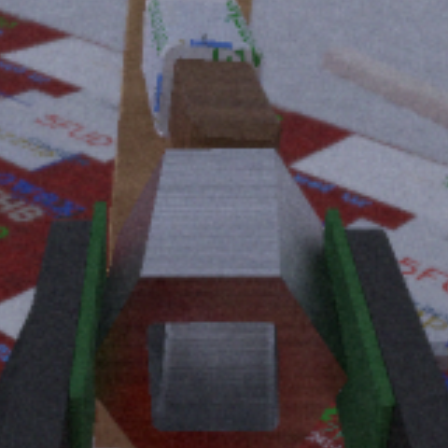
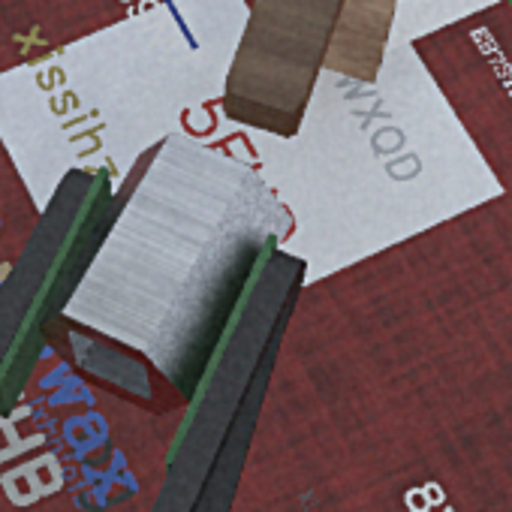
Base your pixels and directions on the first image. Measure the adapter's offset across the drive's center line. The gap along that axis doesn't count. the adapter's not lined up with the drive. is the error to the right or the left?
to the left
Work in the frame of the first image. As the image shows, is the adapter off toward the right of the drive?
No
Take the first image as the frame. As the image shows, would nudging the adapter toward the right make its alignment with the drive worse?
No
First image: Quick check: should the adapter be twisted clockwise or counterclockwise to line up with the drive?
clockwise
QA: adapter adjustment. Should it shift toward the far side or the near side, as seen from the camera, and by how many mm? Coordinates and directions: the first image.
Near side, 2.6 mm
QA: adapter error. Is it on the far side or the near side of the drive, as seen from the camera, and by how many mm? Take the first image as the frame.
Far side, 2.6 mm
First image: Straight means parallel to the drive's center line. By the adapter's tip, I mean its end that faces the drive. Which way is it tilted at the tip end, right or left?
right
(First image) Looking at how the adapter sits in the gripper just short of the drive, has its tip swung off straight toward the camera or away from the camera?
Its tip has swung 4° away from the camera.
